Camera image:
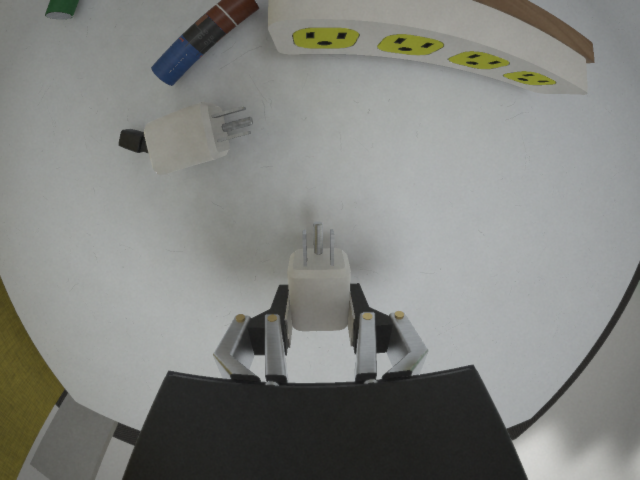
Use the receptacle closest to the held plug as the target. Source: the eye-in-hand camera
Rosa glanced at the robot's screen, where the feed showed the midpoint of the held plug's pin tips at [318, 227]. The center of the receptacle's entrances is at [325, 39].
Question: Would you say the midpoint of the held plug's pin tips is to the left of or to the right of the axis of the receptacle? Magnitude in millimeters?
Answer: 4 mm left

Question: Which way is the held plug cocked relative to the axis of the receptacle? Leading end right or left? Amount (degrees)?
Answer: 0°

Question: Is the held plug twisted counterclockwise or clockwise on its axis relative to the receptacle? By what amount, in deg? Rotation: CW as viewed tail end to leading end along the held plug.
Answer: 1° counterclockwise

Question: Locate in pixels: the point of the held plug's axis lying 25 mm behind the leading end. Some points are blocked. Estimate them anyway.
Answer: [319, 272]

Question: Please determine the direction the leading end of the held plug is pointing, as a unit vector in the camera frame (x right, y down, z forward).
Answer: [-0.01, -0.91, -0.41]

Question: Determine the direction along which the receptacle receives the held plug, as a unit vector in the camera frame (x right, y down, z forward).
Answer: [-0.01, -0.91, -0.41]

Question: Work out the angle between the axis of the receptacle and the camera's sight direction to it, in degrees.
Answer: 71

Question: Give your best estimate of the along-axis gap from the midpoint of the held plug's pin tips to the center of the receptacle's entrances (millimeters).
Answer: 86

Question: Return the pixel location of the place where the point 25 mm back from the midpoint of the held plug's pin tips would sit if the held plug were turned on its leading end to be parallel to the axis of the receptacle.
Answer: [319, 272]

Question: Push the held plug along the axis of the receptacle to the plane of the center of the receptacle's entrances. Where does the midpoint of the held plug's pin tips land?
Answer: [314, 38]
